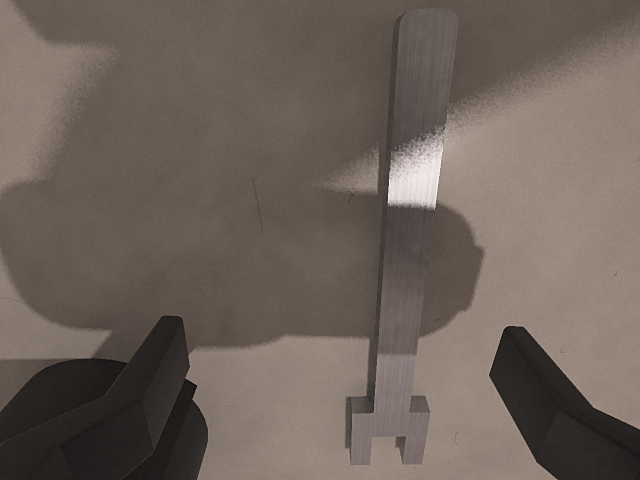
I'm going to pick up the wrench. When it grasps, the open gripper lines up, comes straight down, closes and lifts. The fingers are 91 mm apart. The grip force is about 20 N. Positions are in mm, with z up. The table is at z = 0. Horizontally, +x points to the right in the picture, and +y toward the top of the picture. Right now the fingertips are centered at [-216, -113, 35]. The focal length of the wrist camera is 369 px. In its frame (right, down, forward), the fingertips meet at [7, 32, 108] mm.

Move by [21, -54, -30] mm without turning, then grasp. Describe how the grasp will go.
It's held firmly, and lifts cleanly.

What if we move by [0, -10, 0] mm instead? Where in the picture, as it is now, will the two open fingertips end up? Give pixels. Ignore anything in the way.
[191, 370] and [489, 378]

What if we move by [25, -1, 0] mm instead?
[271, 346] and [578, 354]

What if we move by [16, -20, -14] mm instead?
[254, 360] and [511, 367]
